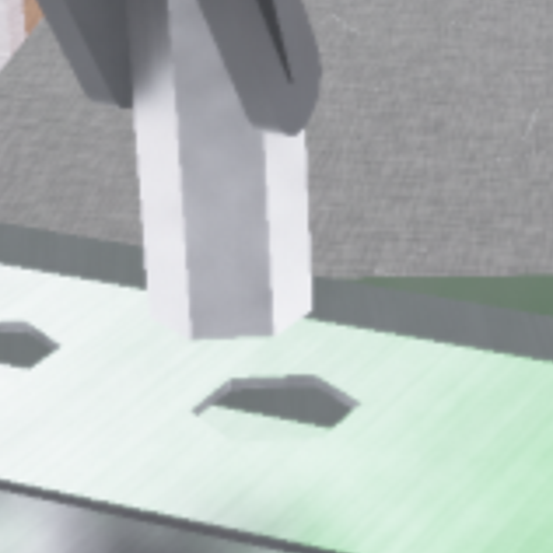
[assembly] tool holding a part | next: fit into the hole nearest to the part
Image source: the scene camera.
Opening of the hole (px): (275, 407)
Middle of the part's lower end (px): (231, 313)
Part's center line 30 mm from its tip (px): (217, 87)
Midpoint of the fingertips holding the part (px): (213, 101)
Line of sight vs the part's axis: 70.0°
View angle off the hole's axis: 64.9°
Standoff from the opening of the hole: 17.6 mm
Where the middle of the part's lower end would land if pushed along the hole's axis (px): (237, 435)

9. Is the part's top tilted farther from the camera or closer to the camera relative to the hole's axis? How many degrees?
Farther, 2.9°

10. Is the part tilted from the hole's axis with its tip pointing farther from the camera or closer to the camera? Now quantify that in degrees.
Closer, 2.9°

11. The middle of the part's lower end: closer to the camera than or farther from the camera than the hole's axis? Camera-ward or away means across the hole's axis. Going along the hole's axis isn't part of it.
Closer

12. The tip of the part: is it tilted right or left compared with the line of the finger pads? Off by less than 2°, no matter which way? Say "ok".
Right

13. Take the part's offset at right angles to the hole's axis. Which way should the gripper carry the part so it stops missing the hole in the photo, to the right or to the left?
It should carry it to the right.

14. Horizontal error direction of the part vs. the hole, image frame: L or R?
L
